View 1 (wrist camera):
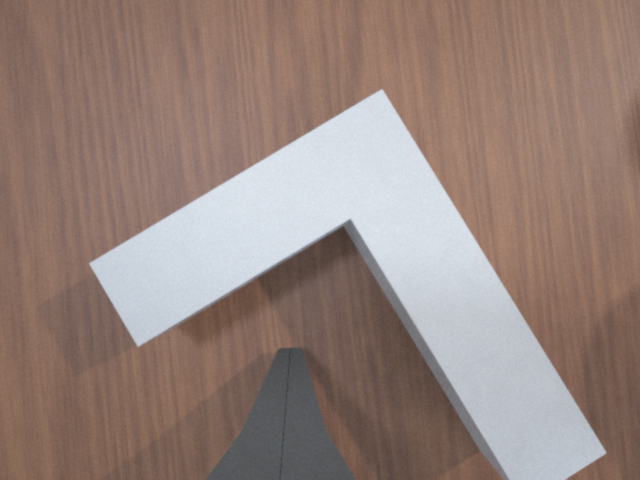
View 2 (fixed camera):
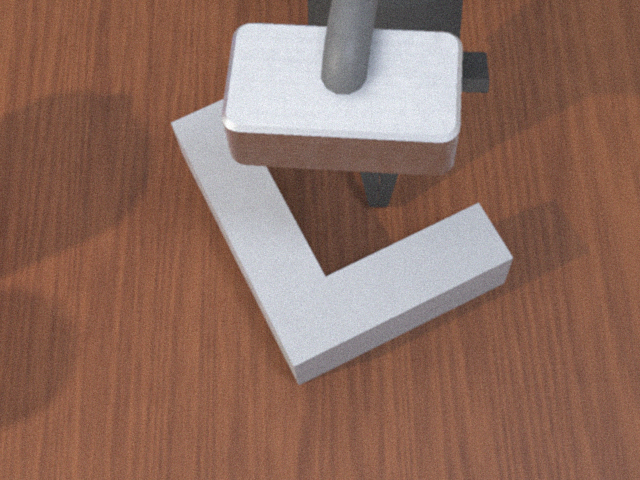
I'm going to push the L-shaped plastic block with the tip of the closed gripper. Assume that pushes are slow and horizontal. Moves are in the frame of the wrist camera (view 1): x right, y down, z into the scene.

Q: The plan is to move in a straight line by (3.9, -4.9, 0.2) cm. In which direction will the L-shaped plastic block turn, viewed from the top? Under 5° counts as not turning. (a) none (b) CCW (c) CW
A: a

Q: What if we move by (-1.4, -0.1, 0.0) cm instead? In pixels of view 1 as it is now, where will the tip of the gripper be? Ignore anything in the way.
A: (250, 347)

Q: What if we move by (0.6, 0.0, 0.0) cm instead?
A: (308, 351)
